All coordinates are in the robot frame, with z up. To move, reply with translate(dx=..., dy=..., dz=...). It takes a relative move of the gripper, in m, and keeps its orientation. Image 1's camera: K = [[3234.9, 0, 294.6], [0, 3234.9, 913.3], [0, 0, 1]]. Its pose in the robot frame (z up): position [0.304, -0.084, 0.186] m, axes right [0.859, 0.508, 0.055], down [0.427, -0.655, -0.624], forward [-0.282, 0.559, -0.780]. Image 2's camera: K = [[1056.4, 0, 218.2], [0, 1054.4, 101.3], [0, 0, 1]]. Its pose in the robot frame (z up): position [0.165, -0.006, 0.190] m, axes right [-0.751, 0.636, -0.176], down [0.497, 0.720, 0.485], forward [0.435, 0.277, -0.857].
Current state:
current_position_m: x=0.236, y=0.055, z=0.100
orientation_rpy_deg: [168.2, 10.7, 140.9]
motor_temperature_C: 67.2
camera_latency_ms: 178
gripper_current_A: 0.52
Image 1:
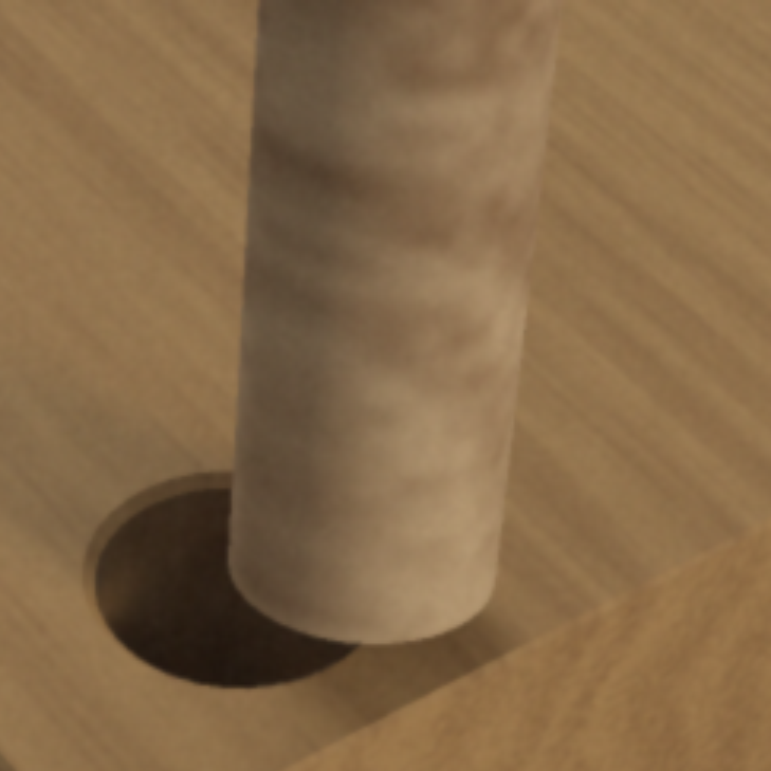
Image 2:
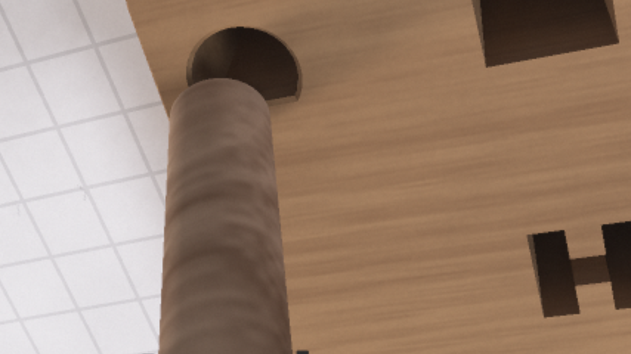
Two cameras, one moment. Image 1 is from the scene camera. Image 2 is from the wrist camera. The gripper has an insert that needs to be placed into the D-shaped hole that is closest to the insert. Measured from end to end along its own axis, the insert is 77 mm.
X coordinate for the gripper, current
0.236
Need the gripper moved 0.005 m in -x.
translate(dx=-0.005, dy=0.000, dz=0.000)
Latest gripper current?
0.52 A
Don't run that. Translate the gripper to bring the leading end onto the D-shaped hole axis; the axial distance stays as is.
translate(dx=-0.007, dy=-0.003, dz=0.000)
